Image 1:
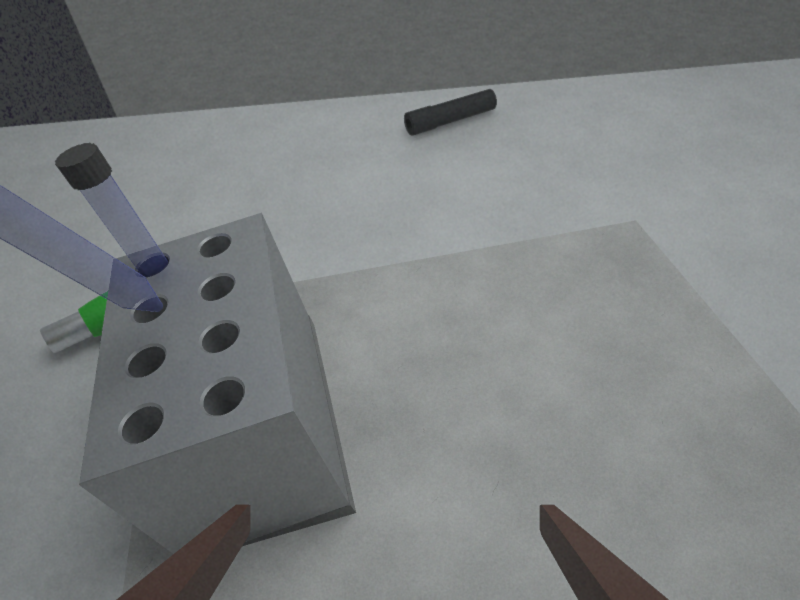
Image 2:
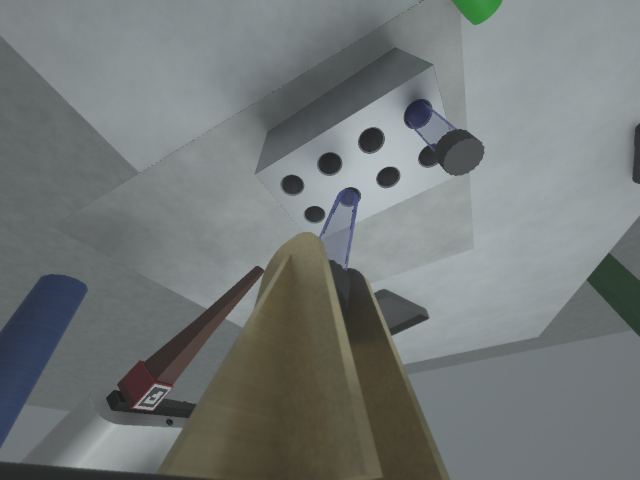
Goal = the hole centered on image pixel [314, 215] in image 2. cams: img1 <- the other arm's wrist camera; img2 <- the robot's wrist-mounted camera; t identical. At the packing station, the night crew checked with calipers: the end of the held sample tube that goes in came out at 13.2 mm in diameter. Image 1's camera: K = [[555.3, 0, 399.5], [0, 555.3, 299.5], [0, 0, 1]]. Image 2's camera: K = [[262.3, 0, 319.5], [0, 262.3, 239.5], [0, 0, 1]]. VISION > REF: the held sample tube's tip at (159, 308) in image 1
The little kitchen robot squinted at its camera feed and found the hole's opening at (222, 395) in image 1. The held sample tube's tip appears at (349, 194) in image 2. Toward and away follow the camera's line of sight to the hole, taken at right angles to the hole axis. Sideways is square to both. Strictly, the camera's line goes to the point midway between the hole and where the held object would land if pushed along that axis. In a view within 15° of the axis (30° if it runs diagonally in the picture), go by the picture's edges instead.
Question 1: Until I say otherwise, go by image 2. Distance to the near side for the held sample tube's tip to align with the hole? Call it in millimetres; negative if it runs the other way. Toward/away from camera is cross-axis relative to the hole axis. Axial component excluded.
-26.2
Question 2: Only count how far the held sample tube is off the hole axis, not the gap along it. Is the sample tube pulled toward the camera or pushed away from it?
pulled
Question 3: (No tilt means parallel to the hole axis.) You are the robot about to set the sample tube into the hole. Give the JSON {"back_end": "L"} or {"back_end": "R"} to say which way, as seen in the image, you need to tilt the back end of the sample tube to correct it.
{"back_end": "R"}
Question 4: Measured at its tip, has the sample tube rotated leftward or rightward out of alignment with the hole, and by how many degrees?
Rightward, 11°
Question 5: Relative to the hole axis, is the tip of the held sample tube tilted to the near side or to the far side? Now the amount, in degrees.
Far side, 17 deg
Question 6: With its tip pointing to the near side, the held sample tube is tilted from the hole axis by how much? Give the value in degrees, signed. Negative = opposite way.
-17
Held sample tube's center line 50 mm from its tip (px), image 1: (28, 229)
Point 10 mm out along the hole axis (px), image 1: (210, 379)
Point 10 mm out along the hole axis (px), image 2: (314, 223)
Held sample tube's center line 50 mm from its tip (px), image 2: (340, 224)
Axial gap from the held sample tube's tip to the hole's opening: 19.3 mm
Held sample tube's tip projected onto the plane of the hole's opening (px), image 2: (345, 179)
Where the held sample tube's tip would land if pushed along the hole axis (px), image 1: (183, 340)
